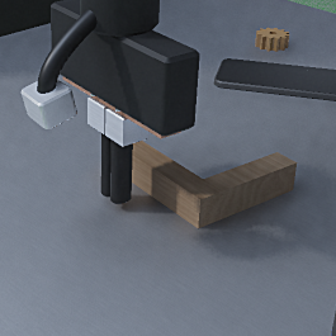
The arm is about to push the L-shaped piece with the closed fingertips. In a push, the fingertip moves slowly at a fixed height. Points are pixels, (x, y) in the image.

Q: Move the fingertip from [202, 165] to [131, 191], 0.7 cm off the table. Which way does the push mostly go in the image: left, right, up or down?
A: left

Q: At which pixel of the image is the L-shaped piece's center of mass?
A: [192, 178]

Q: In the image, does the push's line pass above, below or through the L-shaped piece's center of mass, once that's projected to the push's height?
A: Above it

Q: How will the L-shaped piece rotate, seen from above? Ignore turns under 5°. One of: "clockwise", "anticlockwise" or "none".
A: anticlockwise
